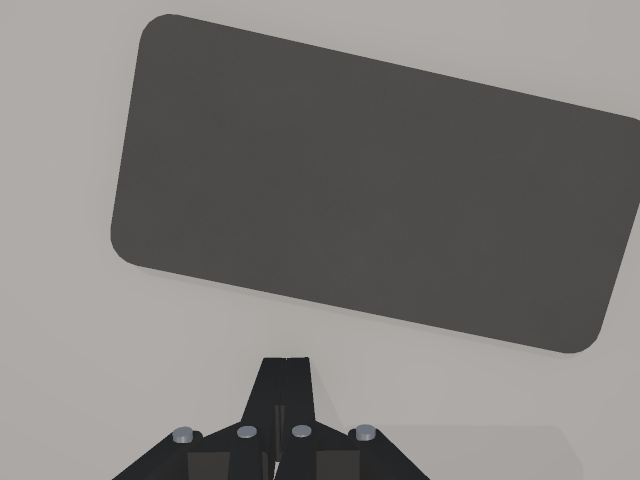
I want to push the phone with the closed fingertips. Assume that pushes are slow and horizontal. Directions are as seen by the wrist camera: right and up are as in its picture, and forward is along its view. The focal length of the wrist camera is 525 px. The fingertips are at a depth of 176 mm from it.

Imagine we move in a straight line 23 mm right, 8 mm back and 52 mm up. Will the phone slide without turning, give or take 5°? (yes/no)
yes

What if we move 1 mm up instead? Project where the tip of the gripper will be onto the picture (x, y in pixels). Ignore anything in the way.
[286, 379]
